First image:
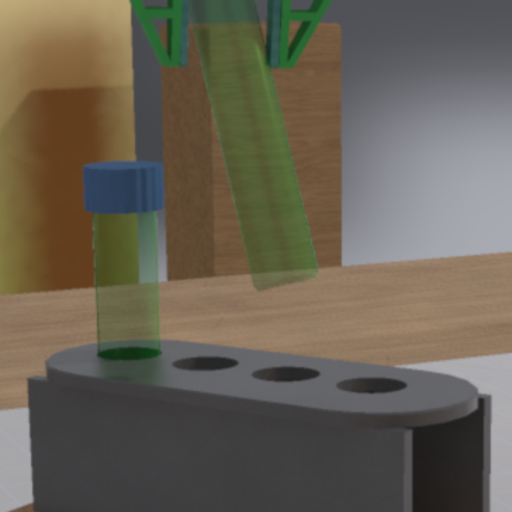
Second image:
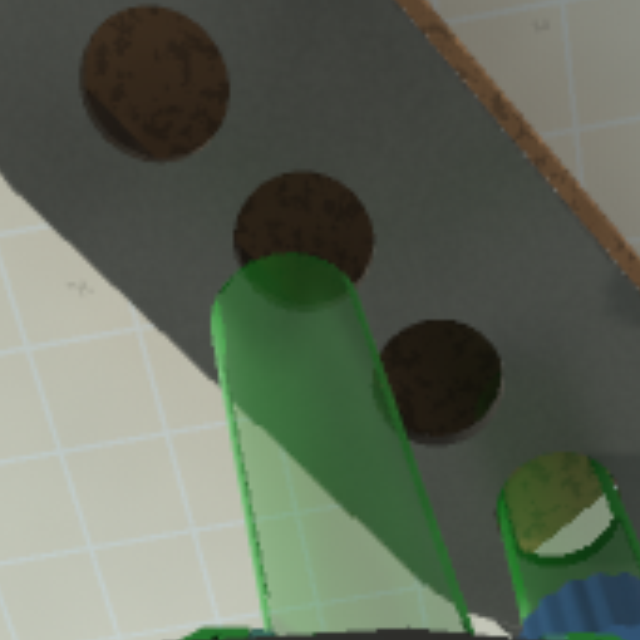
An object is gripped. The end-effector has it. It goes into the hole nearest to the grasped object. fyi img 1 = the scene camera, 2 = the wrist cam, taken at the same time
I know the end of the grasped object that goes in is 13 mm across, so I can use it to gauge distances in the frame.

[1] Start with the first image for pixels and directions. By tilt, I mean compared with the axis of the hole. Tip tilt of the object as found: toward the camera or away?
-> As found, the tip is tilted 11.2° toward the camera.
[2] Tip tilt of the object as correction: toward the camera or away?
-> As correction, the tip should be tilted 11.2° away from the camera.
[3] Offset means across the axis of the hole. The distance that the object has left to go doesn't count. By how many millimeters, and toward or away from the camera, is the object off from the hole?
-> 2.3 mm away from the camera.
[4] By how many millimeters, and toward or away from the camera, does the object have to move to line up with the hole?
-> 2.3 mm toward the camera.
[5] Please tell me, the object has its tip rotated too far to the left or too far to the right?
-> Too far to the right.
